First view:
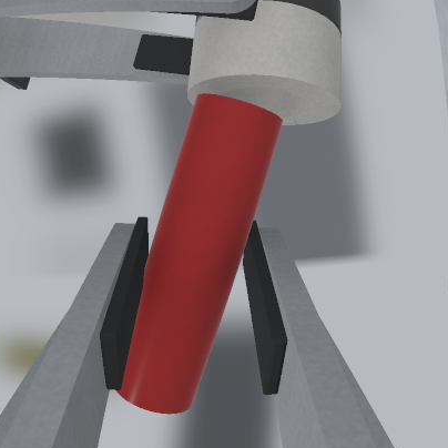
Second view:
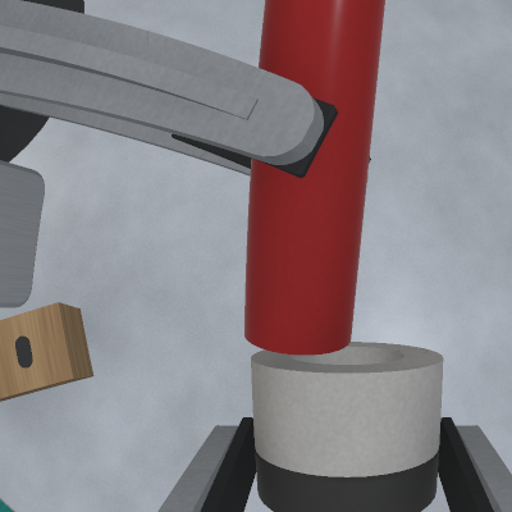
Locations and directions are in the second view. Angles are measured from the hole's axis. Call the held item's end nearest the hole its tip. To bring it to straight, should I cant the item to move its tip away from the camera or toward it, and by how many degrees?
Tip toward the camera, 13°
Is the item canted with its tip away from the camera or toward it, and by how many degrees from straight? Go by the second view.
Tip away from the camera, 13°
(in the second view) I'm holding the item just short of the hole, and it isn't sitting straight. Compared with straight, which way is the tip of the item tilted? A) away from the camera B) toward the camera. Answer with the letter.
A
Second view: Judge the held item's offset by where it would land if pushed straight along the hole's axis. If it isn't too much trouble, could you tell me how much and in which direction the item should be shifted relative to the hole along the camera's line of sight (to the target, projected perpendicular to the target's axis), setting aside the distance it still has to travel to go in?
3.4 mm away from the camera
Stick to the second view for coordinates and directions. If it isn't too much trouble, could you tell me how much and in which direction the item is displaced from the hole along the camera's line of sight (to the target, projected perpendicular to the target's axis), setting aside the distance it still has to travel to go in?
3.4 mm toward the camera
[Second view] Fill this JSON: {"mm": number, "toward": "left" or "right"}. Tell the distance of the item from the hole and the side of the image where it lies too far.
{"mm": 8.3, "toward": "left"}
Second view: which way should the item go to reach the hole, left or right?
right
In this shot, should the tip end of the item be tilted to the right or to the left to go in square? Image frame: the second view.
It should be tilted to the right.
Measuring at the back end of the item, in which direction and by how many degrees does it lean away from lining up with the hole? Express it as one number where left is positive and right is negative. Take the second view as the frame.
-5°
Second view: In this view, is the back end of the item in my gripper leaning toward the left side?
No
